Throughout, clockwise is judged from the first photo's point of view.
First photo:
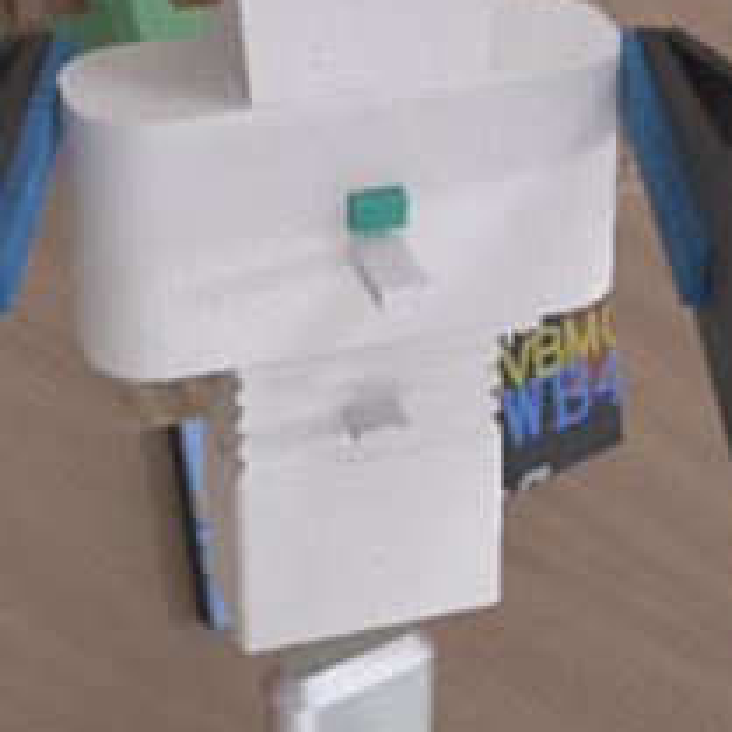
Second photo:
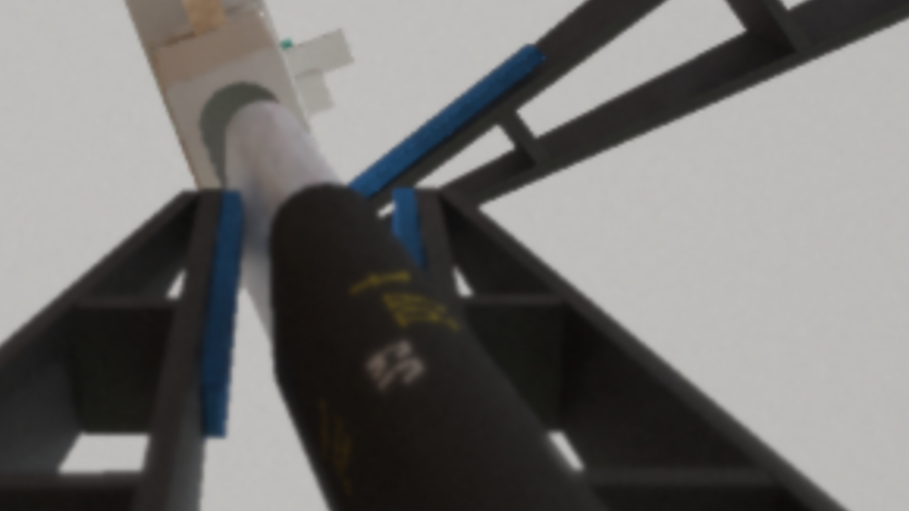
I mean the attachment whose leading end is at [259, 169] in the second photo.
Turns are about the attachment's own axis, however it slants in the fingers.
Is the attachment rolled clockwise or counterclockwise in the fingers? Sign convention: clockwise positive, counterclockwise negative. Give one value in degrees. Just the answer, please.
-17
